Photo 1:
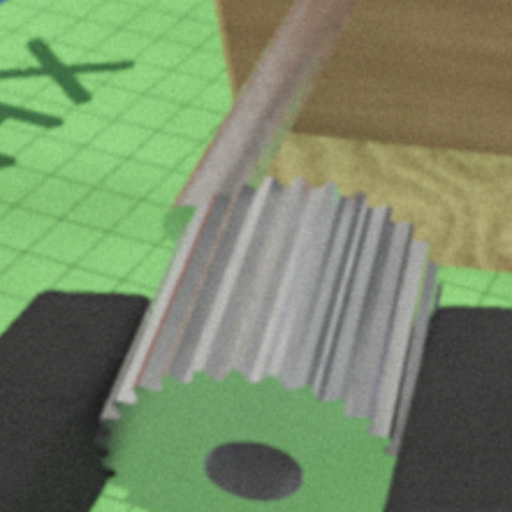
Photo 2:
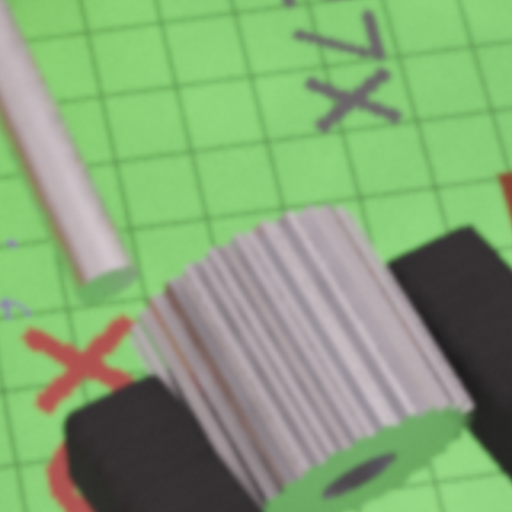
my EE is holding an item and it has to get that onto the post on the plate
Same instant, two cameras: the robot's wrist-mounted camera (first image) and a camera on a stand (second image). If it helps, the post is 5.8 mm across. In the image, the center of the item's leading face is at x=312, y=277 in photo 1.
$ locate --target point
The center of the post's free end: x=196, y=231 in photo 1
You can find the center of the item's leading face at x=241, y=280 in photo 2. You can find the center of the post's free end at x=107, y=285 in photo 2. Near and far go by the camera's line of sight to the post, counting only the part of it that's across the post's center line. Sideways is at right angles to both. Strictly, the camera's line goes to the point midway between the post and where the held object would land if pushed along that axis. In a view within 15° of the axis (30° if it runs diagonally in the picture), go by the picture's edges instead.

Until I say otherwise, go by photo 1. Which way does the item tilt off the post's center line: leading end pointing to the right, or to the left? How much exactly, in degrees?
Left, 4.6 degrees

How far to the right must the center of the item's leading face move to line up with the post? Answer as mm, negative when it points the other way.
-10.2

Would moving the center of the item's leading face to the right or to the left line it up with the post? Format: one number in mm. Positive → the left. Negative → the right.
+10.2
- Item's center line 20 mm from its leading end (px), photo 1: x=254, y=471
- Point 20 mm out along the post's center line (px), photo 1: x=97, y=406
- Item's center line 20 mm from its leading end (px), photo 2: x=358, y=475
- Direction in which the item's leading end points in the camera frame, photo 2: [-0.43, -0.83, 0.36]
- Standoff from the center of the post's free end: 3.5 mm
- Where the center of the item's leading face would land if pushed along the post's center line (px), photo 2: x=224, y=246
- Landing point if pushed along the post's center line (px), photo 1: x=324, y=249

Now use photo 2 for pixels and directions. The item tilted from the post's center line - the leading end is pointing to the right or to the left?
Left

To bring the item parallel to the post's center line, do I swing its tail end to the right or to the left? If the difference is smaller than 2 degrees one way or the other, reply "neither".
Left
